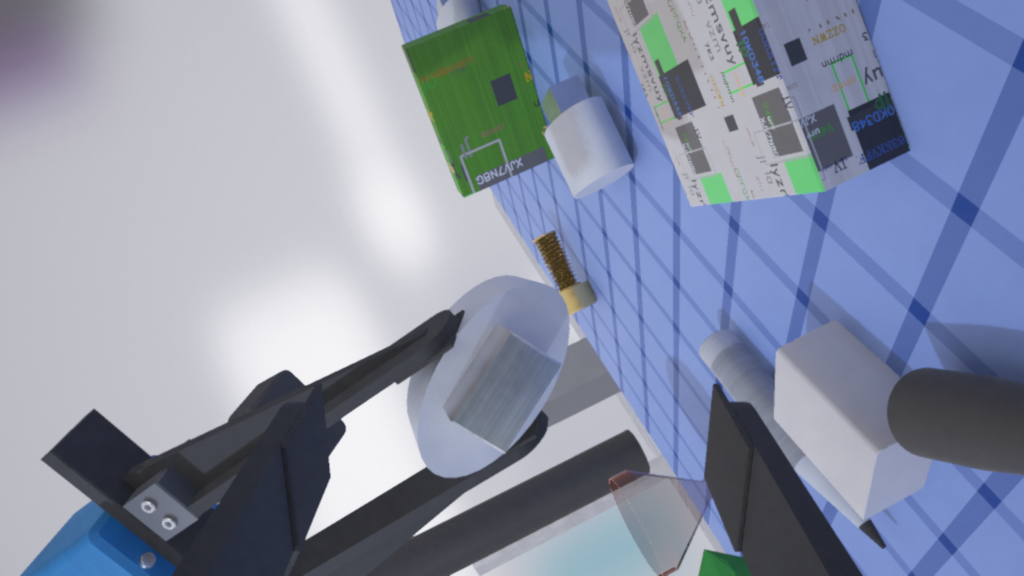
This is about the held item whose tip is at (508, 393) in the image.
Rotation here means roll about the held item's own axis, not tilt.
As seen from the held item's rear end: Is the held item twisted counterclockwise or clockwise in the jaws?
Clockwise
